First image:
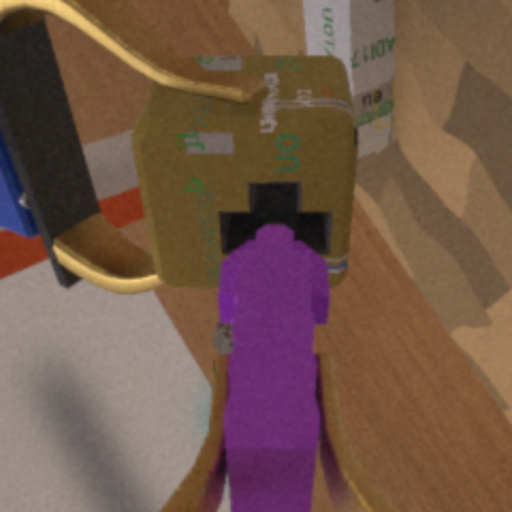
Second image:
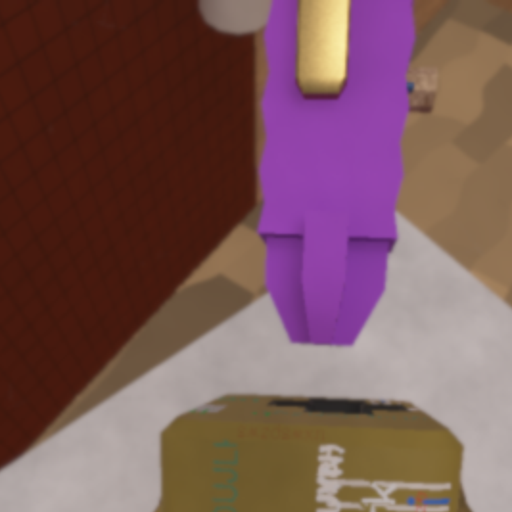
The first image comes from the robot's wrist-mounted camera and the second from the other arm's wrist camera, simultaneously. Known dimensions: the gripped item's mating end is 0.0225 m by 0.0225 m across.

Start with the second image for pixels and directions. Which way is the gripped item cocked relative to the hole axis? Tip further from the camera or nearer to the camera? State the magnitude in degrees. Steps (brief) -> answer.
If it were straight, the gripped item would be seen about 90° from end-on
It's seen about 91° from end-on
Its rear end leans 91 - 90 = 1° further from the camera, so its tip points nearer to the camera
Answer: Nearer, 1°
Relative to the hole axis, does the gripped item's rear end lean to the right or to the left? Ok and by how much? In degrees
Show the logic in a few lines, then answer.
Tip at (322, 344)
30 mm back along its center line: (331, 180)
If it were straight, that would be at (329, 180)
The difference has a component of 2.6 px to the right
At about 5.36 px/mm, that's 2.6 / 5.36 = 0.5 mm
Its rear end leans asin(0.5 / 30) = 1° that way, so its tip points to the left
Answer: Right, 1°
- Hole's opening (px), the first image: (275, 233)
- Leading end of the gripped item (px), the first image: (274, 247)
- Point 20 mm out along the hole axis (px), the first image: (273, 282)
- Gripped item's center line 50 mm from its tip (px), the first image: (272, 414)
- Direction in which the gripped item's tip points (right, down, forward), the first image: [0.02, -0.73, 0.68]
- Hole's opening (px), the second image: (337, 405)
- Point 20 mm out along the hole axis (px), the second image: (343, 302)
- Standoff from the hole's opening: 11.8 mm
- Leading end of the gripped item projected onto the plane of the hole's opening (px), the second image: (319, 404)
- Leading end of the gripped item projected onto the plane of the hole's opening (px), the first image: (275, 220)
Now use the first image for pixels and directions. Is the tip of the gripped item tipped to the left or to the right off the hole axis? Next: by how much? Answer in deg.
Left, 1°
